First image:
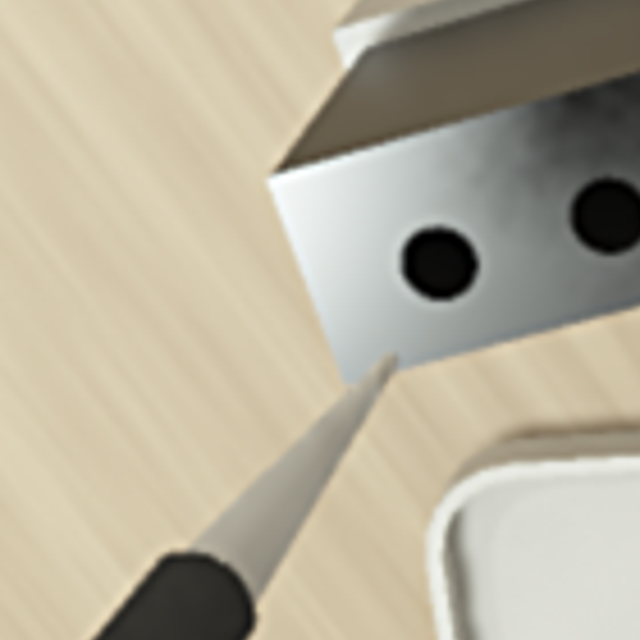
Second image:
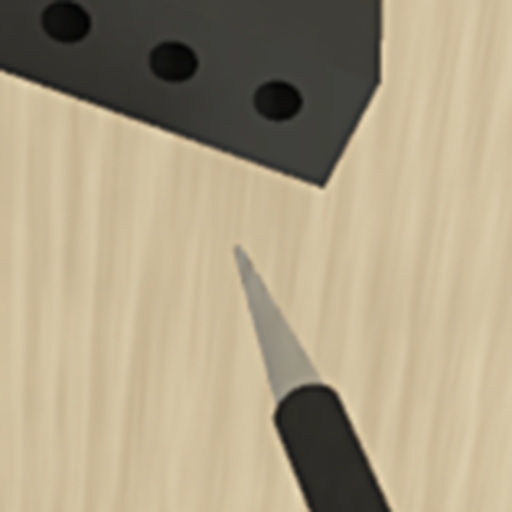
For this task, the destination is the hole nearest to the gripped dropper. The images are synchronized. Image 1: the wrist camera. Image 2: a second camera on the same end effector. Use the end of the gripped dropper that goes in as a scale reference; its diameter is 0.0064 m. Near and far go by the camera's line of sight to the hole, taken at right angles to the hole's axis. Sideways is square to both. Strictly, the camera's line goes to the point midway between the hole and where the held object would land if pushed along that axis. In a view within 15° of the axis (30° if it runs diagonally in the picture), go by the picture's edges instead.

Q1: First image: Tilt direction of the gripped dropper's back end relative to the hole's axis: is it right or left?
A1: Left
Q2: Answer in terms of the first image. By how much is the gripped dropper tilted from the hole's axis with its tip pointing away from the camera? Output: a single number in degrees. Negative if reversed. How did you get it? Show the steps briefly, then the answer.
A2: If it were straight, the gripped dropper would be seen about 24° from end-on
It's seen about 43° from end-on
Its back end leans 43 - 24 = 19° farther from the camera, so its tip points closer to the camera
So: -19
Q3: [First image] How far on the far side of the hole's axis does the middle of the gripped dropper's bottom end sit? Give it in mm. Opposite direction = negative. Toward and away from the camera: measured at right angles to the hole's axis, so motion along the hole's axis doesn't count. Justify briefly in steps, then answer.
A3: The first image: tip at (391, 359), hole at (439, 263)
The second image: tip at (237, 248), hole at (277, 101)
Let g be the gap along the axis, d the offset away from the first image's camera, and s the offset to the right in the first image
s ≈ -0.3 mm
In the first image it looks 8.1 mm out along the axis: 0.36 g + 0.93 d = 8.1
In the second image it looks 19.3 mm out along the axis: 0.57 g - 0.44 d - 0.7 s = 19.3
Solving: g = 31.0 mm, d = -3.3 mm
So: -3.3
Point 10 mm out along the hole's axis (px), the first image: (421, 302)
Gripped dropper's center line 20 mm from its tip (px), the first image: (271, 512)
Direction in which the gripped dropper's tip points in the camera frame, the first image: [0.40, -0.52, 0.75]
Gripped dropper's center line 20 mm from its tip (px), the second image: (282, 352)
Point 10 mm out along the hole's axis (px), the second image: (272, 141)
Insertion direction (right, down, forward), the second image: [0.01, -0.50, 0.87]
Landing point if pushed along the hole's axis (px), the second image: (258, 110)
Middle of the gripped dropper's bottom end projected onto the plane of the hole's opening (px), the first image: (450, 230)
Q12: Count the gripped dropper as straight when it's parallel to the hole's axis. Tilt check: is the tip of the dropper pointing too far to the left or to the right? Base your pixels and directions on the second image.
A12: left
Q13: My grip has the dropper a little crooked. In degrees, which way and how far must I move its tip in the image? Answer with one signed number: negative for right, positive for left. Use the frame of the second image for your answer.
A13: -20°
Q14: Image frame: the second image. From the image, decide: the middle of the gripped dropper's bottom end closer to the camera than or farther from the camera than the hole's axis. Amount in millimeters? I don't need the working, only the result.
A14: 2.0 mm farther
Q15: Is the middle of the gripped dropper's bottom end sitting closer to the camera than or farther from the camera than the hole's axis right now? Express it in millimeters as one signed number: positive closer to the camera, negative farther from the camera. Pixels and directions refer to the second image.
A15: -2.0
